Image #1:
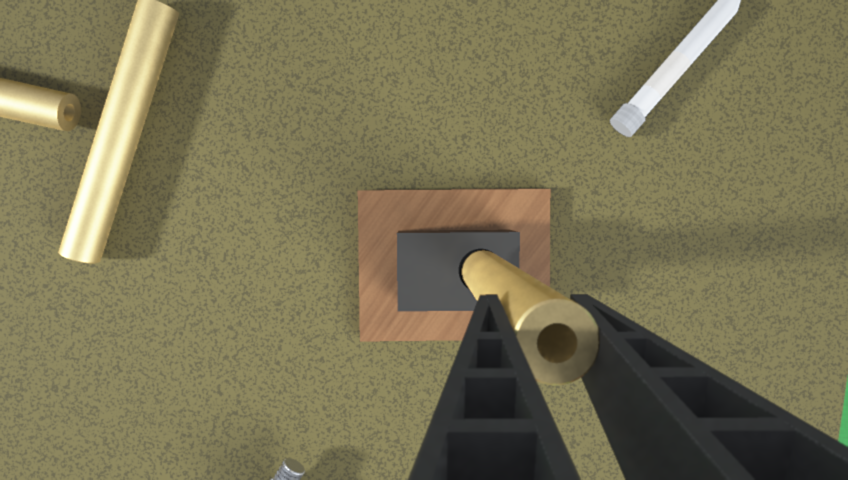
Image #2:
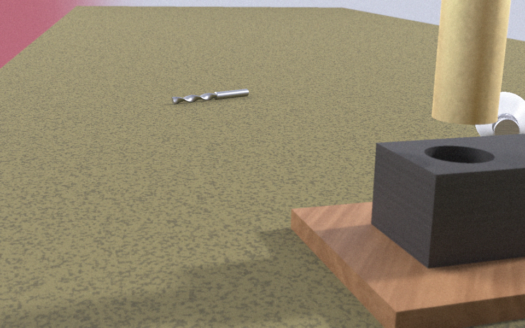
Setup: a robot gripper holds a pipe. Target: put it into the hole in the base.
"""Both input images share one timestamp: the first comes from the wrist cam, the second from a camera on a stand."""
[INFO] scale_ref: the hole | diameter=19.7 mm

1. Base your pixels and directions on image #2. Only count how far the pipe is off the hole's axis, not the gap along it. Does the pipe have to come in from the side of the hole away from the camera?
No
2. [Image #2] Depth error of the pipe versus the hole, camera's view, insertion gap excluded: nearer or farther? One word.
nearer
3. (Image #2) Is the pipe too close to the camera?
Yes.
